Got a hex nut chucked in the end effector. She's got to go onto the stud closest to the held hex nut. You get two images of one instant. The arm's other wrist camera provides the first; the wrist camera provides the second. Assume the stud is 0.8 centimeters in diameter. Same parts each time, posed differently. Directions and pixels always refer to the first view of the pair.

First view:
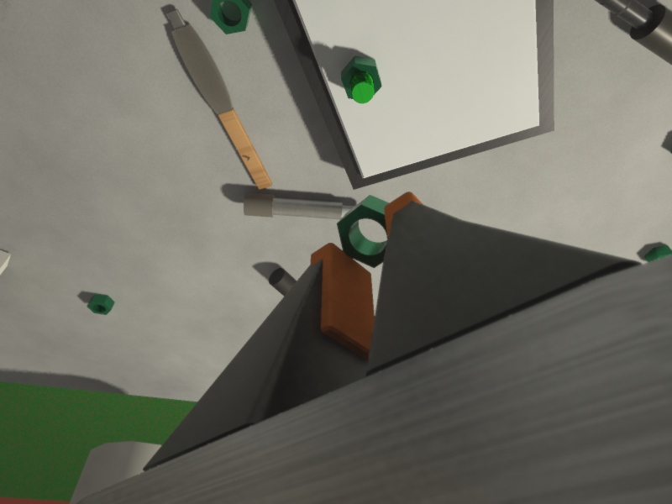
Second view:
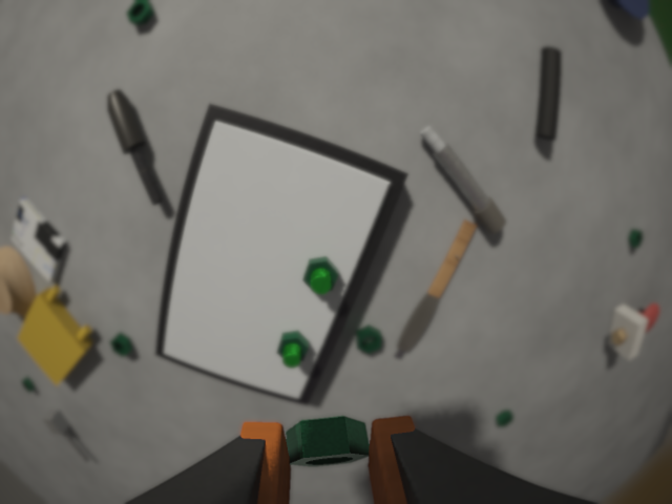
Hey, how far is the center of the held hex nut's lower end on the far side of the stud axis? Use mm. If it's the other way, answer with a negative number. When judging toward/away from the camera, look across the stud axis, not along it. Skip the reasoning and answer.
0
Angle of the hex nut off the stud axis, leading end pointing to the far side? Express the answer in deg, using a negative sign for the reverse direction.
21
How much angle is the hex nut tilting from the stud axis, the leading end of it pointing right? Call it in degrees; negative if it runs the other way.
17
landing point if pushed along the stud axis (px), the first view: [363, 93]
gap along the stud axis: 68 mm

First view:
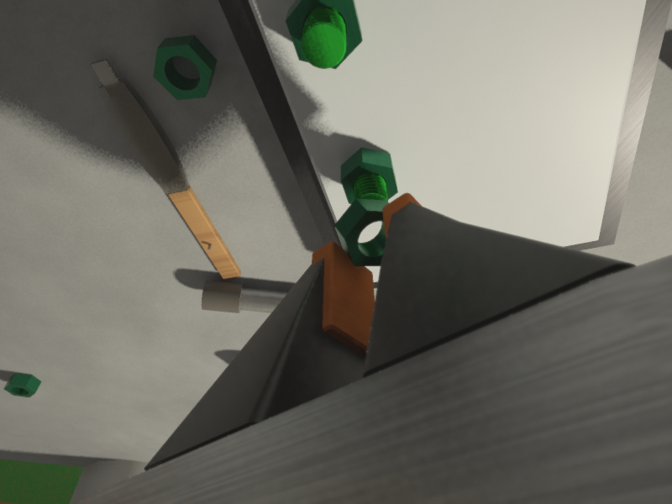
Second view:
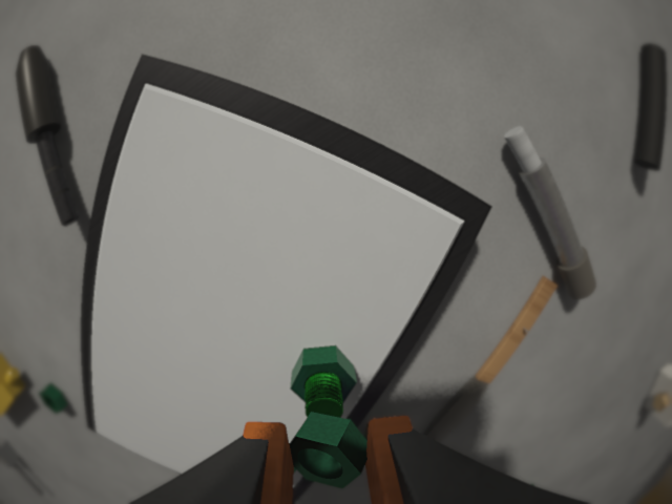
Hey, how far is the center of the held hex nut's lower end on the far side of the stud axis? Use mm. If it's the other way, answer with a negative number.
0
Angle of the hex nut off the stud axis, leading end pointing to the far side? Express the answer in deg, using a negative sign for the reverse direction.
13
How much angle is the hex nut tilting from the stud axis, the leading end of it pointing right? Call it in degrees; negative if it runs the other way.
-20
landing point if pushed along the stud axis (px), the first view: [363, 208]
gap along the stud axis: 6 mm

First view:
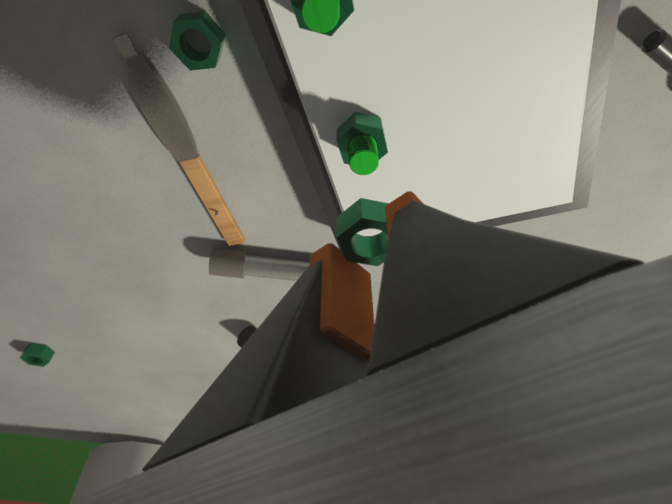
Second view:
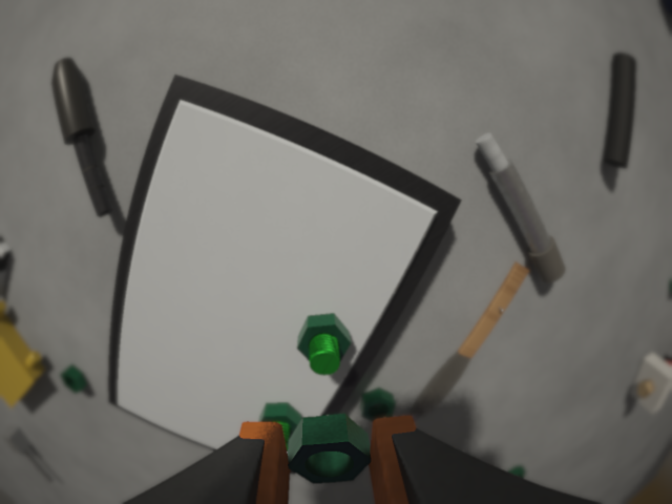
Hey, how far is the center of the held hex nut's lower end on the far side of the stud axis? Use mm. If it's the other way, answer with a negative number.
0
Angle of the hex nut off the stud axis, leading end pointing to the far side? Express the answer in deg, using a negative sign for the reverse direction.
0
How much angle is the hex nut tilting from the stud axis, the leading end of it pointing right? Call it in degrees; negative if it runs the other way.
0
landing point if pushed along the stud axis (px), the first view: [363, 163]
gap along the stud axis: 23 mm

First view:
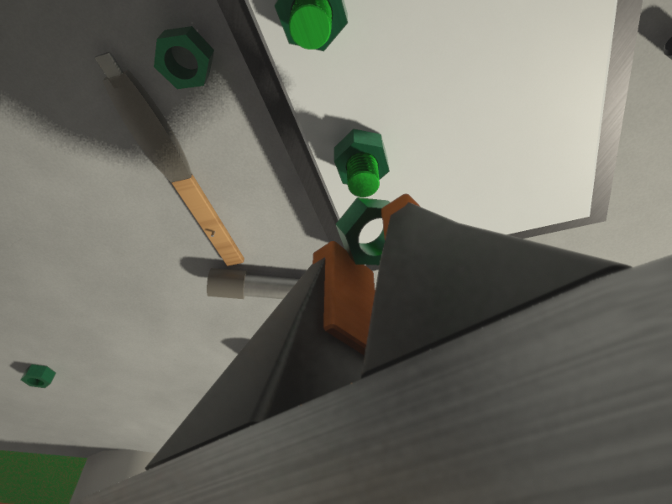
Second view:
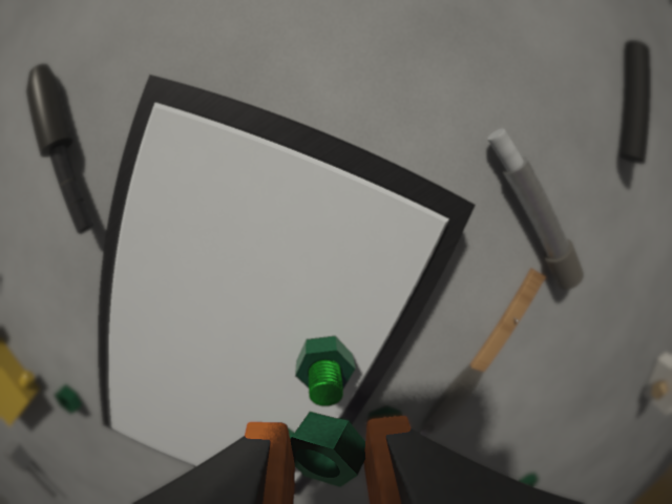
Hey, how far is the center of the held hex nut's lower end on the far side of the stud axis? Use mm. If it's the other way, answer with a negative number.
1
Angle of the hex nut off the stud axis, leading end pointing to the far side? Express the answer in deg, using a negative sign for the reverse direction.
18
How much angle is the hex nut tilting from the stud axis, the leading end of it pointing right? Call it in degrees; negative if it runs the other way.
-19
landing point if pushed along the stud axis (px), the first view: [363, 190]
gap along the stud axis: 13 mm

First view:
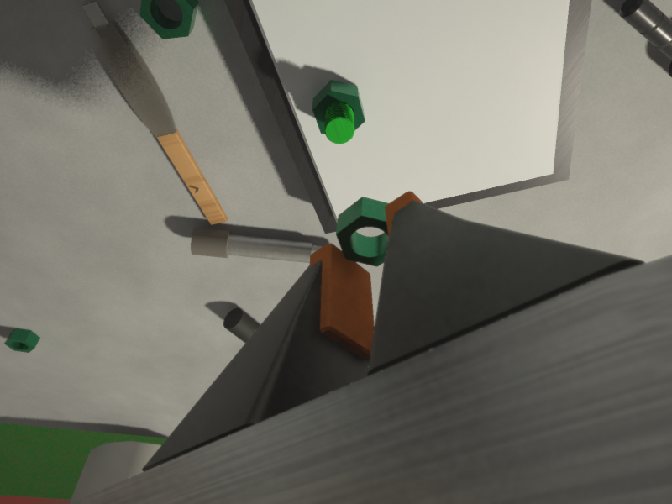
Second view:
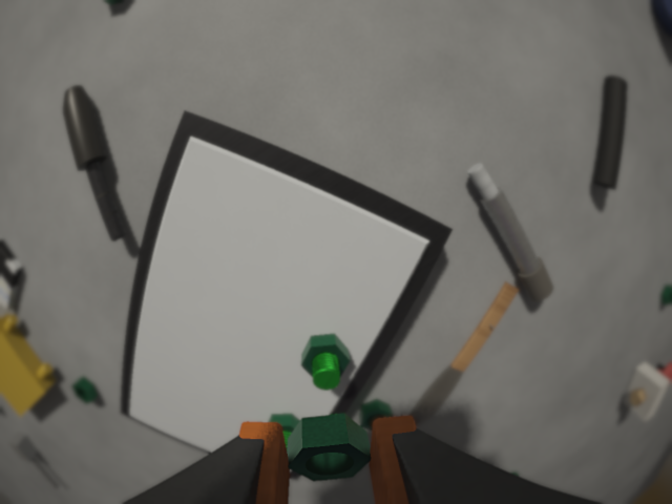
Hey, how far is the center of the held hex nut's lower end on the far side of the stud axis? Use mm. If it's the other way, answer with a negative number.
7
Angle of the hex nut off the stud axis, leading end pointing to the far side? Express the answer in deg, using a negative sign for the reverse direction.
4
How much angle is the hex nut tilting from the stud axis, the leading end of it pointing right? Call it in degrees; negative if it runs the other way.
5
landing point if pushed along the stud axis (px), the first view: [363, 152]
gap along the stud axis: 28 mm
